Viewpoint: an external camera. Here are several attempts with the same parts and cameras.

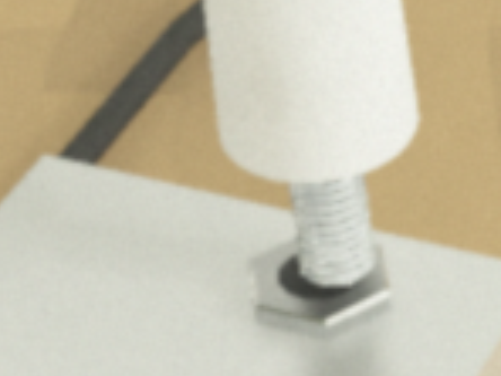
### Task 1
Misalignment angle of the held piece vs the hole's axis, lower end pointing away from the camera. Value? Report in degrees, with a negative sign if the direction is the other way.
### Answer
0.4

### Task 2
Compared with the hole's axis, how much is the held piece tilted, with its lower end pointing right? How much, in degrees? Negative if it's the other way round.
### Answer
2.5
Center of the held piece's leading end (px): [337, 263]
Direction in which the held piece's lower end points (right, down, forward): [0.06, 0.70, 0.71]

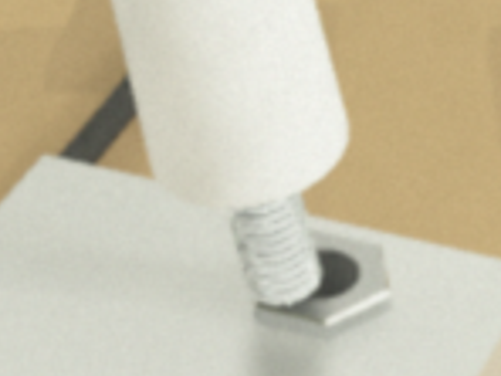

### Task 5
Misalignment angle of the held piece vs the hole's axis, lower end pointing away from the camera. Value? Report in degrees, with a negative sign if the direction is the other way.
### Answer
1.4

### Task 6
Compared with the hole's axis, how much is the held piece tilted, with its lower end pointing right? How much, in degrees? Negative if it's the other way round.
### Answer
6.9
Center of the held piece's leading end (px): [284, 281]
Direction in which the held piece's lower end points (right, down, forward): [0.13, 0.68, 0.72]

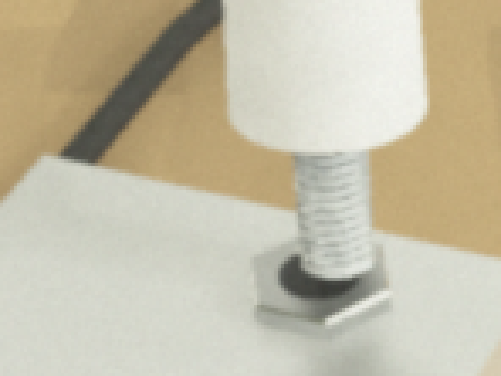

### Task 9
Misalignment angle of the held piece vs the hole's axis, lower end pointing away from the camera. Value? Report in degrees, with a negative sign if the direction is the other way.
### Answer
-6.9

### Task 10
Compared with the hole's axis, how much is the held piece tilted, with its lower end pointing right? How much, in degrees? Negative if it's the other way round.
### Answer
-0.8
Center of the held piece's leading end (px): [337, 260]
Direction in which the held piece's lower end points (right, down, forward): [0.01, 0.79, 0.61]

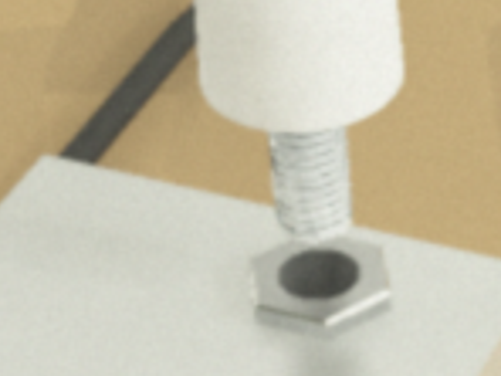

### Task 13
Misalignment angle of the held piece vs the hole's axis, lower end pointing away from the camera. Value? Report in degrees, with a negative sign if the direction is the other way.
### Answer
0.0

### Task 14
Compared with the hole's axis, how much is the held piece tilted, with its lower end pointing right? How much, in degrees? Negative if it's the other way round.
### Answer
0.0
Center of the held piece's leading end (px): [314, 220]
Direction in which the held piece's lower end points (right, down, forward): [0.02, 0.71, 0.70]

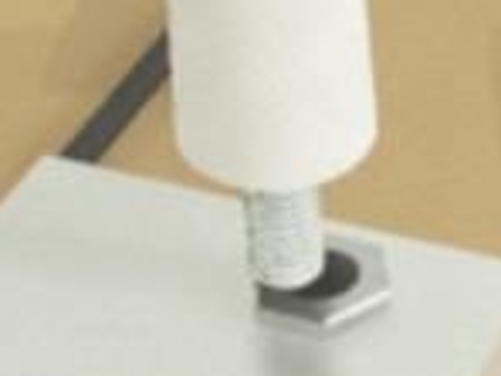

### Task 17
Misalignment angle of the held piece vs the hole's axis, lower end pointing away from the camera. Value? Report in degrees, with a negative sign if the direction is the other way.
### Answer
3.0

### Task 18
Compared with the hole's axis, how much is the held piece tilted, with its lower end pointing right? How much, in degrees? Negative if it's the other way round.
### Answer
-0.9
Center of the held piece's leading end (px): [286, 264]
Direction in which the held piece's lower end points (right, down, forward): [0.00, 0.68, 0.74]
